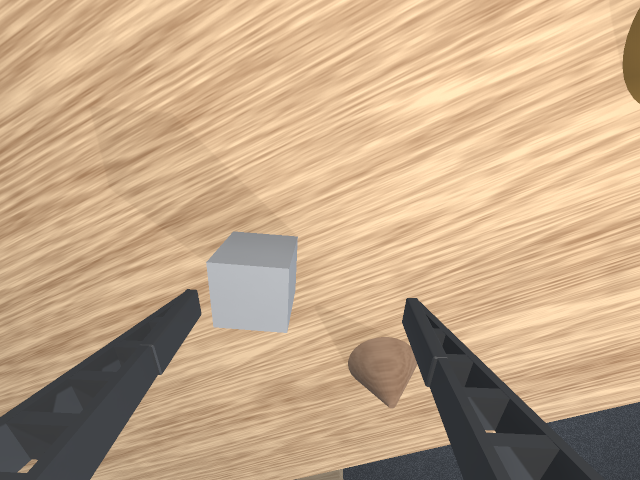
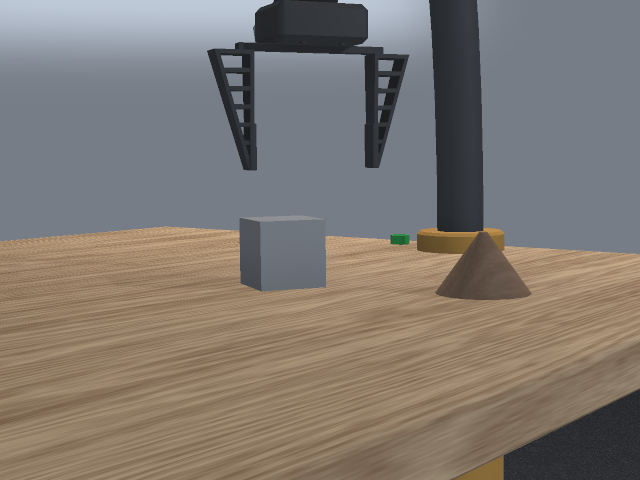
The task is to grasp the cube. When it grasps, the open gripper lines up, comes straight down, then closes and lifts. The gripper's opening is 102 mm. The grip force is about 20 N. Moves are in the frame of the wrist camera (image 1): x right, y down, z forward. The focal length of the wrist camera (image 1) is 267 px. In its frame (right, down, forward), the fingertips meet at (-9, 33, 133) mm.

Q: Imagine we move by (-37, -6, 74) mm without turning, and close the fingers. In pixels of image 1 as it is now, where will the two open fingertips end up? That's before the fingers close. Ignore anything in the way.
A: (195, 272) and (326, 277)

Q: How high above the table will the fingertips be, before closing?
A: 21 mm

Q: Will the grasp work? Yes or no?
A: Yes
